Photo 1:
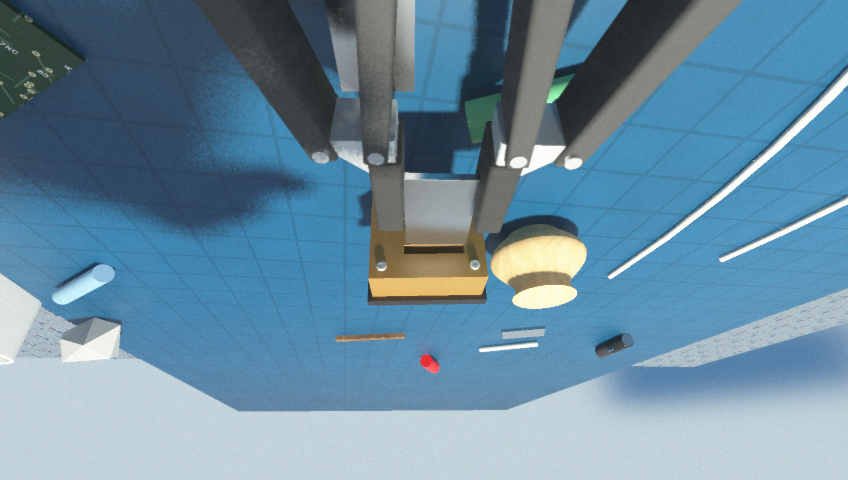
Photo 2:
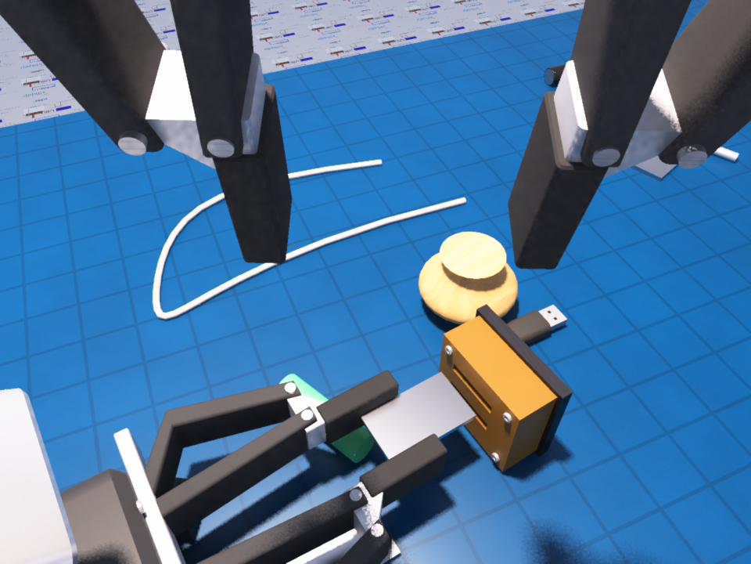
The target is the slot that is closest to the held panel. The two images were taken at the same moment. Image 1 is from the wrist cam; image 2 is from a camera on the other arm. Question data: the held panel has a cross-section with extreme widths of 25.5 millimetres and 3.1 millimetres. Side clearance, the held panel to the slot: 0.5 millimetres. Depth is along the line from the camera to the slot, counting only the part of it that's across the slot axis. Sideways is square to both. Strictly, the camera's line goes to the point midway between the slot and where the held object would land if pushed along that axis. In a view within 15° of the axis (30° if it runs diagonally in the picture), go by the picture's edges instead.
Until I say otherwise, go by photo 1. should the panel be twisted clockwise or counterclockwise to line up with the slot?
counterclockwise
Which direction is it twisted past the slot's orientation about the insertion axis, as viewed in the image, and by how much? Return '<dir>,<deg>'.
clockwise,2.2
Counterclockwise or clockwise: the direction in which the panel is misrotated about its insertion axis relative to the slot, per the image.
clockwise
